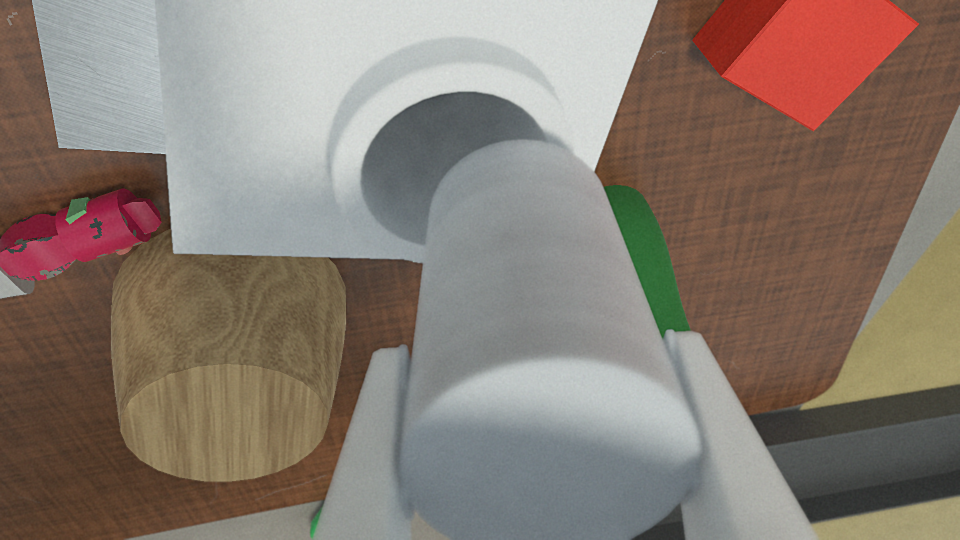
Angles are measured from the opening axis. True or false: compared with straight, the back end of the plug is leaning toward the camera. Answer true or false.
true

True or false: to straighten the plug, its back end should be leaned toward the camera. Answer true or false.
false

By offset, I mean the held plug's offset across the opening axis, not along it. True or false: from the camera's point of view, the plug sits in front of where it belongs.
False

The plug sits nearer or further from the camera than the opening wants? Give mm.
Further, 5.1 mm.

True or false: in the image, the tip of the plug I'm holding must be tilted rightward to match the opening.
False

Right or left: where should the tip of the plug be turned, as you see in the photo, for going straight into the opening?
left
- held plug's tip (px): [518, 221]
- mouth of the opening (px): [456, 175]
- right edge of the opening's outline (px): [548, 146]
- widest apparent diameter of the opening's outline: 192 px
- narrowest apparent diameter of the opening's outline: 152 px
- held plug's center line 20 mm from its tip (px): [529, 307]
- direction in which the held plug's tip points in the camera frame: [-0.03, -0.59, 0.81]
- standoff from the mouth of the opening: 8.0 mm
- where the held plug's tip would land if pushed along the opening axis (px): [507, 187]
